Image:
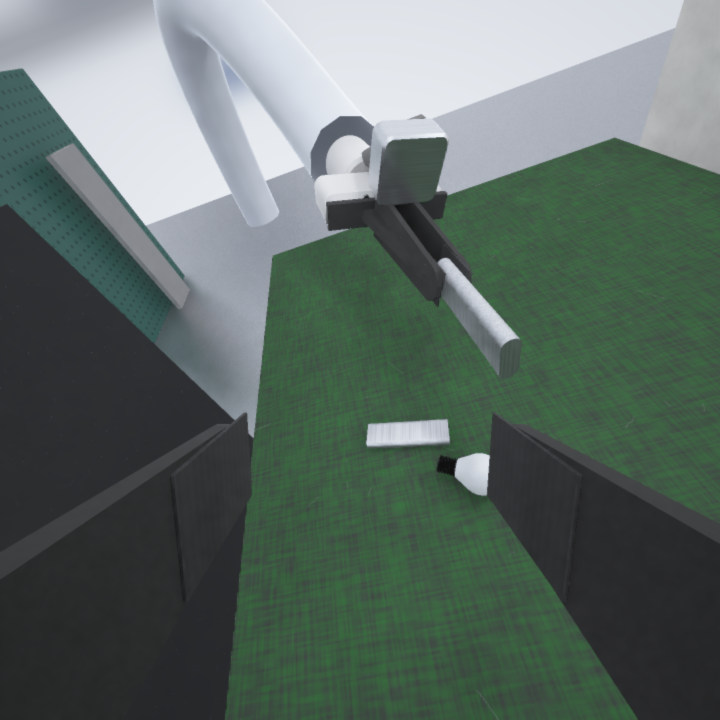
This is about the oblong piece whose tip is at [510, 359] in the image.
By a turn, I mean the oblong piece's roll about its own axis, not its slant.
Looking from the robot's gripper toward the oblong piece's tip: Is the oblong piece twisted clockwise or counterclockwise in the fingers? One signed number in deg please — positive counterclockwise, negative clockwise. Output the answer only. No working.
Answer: -16
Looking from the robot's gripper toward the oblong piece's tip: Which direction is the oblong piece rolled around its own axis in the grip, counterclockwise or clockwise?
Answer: Clockwise
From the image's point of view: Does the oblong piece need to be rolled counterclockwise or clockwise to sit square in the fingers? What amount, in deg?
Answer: Clockwise, 16°
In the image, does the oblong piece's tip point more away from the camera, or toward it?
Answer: Toward
